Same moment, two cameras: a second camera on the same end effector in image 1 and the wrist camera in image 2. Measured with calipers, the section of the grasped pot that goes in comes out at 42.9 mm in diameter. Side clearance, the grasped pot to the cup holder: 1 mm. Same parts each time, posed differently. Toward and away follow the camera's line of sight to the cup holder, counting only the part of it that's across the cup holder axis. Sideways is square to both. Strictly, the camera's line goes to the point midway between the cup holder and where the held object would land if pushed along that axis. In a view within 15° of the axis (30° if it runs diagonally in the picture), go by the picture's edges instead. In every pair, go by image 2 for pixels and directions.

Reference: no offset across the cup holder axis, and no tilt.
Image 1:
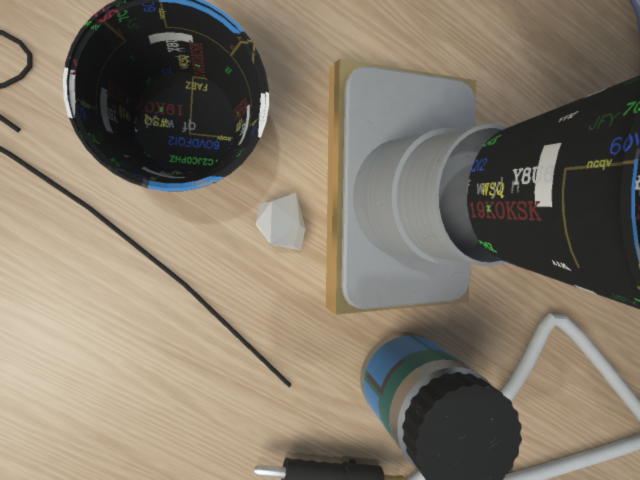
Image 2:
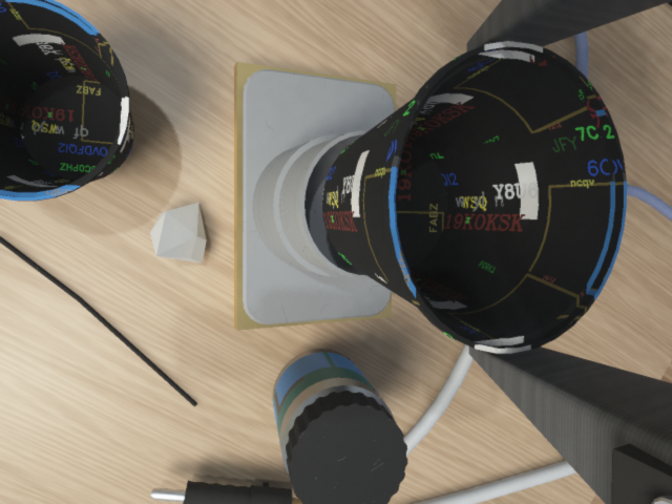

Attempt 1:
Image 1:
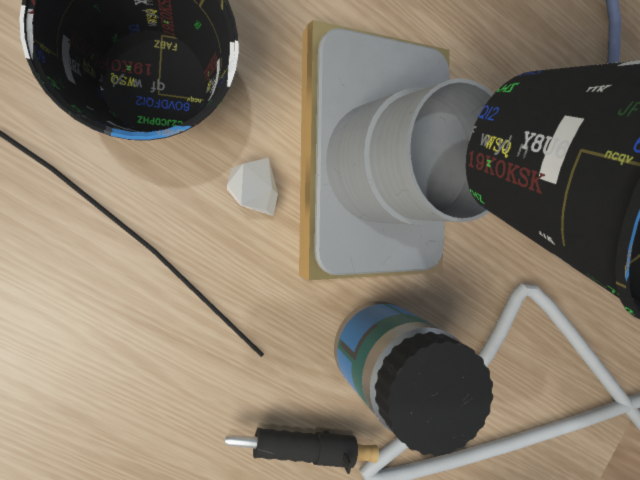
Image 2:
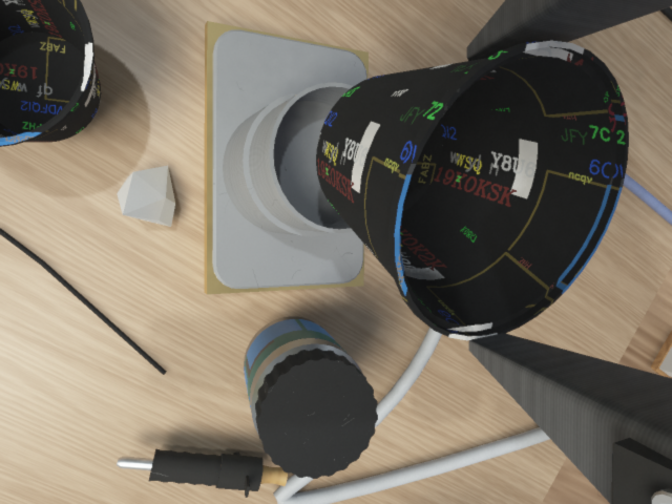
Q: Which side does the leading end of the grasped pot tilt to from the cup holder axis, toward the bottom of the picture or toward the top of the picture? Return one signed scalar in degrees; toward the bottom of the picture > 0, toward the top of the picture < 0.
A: -18

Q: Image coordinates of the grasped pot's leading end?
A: [383, 153]

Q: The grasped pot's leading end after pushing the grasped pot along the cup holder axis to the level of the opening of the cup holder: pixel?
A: [353, 159]

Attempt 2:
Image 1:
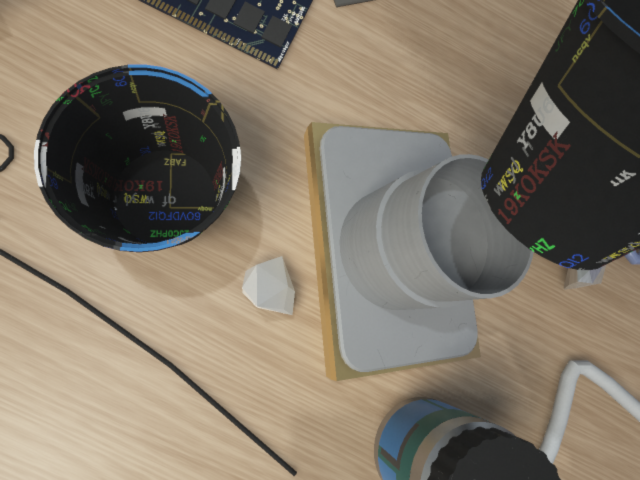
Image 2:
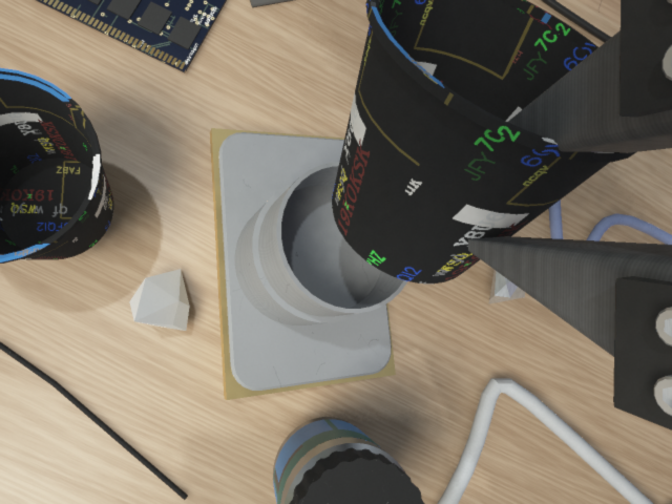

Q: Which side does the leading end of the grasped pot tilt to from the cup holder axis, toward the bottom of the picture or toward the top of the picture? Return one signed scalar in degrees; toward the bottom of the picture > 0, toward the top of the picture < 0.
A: 25

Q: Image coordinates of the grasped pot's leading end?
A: [405, 219]

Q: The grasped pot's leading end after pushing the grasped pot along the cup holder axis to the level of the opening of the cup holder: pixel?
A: [373, 233]

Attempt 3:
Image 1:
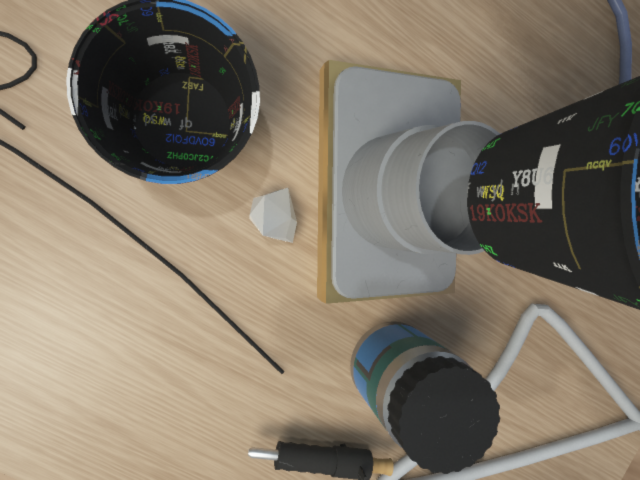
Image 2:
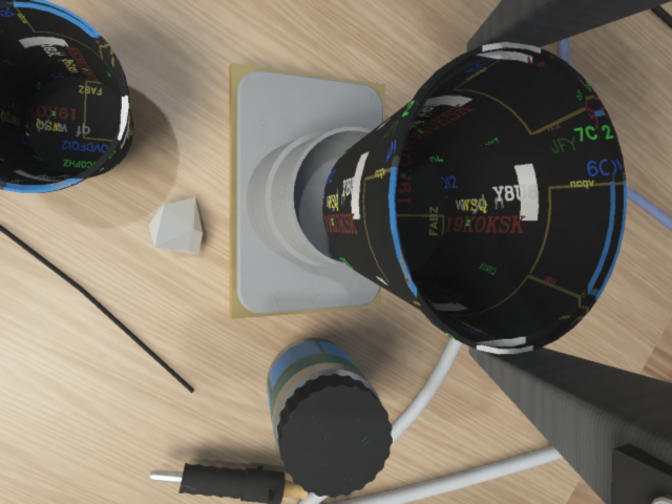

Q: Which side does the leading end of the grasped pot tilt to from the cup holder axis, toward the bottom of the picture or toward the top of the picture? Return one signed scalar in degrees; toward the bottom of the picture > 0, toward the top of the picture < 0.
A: 1

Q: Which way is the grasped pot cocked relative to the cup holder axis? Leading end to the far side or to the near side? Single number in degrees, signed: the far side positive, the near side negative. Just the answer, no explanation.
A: 0

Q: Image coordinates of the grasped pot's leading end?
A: [388, 208]

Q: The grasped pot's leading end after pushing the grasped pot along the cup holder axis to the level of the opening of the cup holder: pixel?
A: [356, 209]
